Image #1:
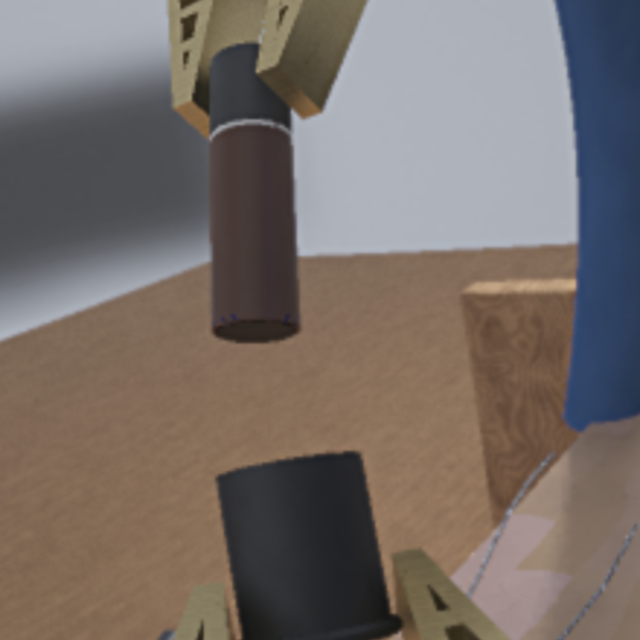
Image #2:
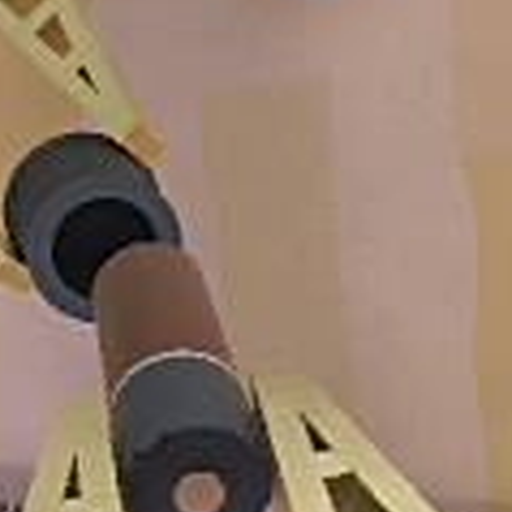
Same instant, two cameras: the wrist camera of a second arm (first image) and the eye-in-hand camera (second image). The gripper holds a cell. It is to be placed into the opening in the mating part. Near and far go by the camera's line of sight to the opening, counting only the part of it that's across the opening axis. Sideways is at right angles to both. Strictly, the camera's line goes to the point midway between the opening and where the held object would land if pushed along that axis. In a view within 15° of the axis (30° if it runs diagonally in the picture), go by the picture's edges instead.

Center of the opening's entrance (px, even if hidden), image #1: [288, 466]
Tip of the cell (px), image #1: [256, 333]
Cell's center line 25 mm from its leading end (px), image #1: [252, 189]
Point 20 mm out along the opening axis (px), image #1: [267, 341]
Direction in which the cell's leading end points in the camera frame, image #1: [0.04, 0.90, -0.42]
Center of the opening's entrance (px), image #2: [105, 249]
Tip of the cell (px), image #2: [149, 293]
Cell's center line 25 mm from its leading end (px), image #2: [170, 377]
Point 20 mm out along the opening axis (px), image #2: [127, 287]
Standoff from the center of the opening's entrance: 22.1 mm
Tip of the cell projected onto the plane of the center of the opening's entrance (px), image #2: [122, 251]
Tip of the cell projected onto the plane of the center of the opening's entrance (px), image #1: [278, 469]
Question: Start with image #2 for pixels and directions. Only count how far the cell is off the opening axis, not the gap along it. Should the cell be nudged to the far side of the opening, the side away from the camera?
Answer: No
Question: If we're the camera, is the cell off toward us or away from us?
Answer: away from us
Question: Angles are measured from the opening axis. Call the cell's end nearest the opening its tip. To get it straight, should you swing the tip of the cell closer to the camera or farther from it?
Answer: farther
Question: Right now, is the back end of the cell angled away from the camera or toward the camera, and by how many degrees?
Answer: Away from the camera, 3.1 degrees
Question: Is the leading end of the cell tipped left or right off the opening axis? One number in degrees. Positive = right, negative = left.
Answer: +6.9
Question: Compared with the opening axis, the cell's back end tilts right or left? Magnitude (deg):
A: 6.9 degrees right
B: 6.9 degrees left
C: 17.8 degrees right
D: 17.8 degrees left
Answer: B
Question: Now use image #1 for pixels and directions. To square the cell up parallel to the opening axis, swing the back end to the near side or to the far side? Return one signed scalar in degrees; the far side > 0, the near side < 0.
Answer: -1.1
